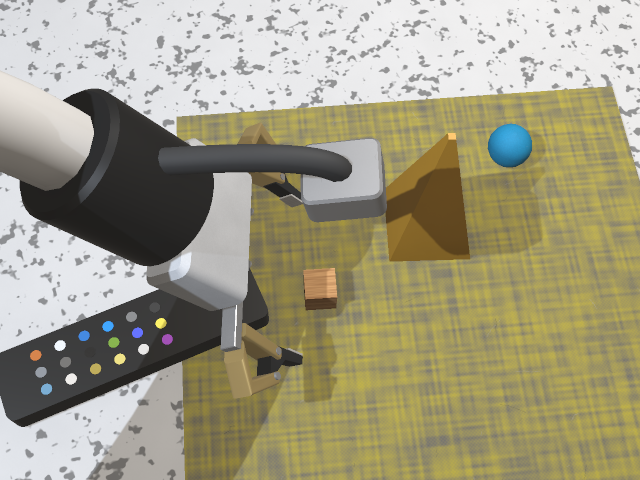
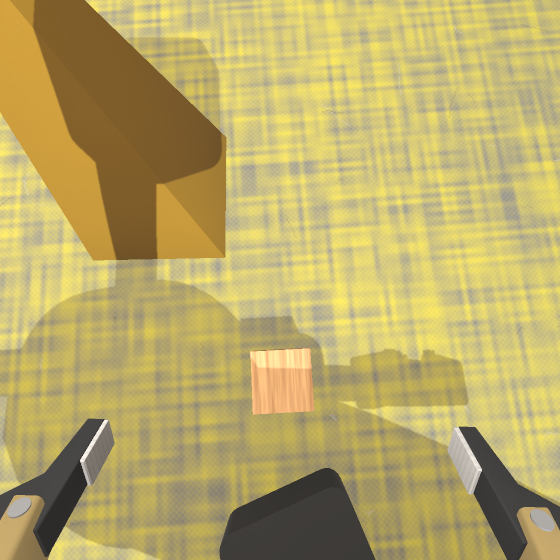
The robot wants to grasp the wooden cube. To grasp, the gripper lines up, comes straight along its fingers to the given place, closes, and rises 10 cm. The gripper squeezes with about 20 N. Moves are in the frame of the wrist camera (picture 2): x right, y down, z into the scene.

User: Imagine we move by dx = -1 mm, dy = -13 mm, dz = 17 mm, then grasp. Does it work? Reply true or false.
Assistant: true

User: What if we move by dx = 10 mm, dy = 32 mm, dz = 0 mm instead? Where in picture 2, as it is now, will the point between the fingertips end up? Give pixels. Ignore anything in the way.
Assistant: [313, 538]

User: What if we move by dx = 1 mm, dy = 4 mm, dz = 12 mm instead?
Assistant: [282, 430]
